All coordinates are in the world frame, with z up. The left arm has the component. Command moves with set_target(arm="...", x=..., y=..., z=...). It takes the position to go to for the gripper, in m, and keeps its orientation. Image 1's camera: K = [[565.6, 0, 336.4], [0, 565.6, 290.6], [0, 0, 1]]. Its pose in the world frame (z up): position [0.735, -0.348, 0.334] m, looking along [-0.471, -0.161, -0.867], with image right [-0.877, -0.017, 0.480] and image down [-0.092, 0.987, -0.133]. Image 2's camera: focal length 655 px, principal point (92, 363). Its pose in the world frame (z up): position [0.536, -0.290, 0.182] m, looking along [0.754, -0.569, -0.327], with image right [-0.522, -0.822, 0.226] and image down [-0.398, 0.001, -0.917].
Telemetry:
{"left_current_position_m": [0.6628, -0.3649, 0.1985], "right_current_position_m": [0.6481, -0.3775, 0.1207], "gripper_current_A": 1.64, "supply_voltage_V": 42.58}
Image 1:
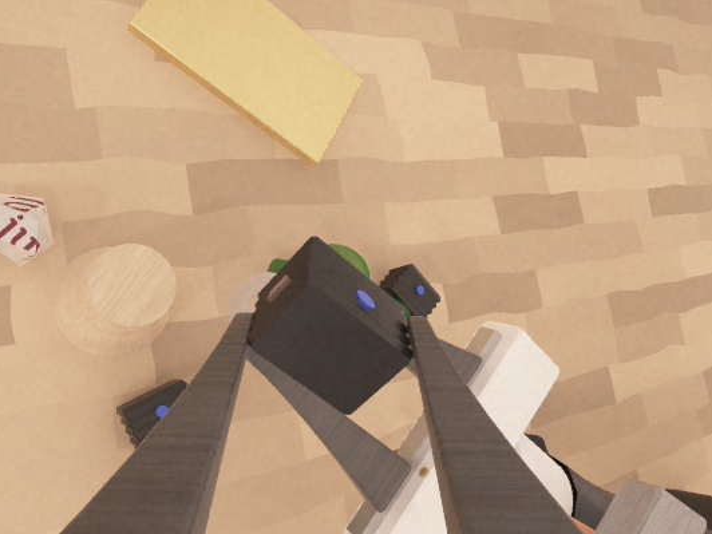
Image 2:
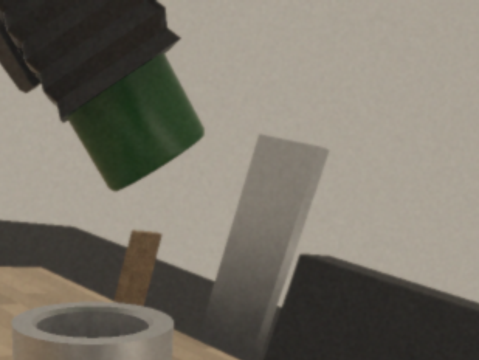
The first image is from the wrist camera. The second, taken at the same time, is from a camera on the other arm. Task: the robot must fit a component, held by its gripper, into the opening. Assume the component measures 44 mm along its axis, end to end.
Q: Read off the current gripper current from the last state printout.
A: 1.64 A

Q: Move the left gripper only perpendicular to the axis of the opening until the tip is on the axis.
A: set_target(arm="left", x=0.6623, y=-0.3483, z=0.1955)
